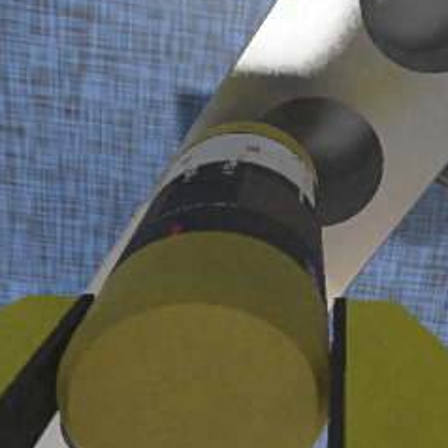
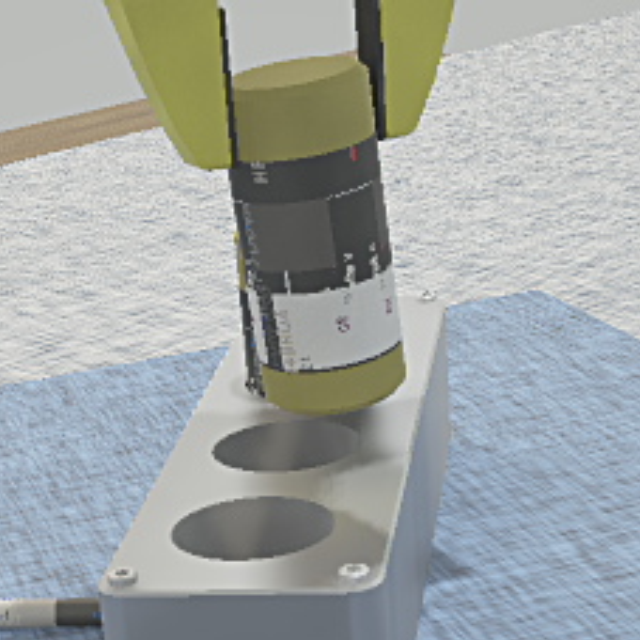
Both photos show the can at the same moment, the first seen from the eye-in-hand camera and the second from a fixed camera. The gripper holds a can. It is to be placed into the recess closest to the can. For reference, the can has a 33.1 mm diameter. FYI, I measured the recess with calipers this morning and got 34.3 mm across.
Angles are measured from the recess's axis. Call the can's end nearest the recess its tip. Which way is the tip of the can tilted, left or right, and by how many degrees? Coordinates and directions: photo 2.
Right, 4 degrees

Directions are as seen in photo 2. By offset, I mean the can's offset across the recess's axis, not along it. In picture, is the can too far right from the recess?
Yes

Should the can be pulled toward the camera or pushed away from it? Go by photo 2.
pulled

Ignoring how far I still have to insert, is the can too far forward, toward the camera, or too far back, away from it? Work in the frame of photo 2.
It's too far back.

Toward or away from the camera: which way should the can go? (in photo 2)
Toward the camera

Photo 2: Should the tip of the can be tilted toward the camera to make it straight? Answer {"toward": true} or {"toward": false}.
{"toward": true}
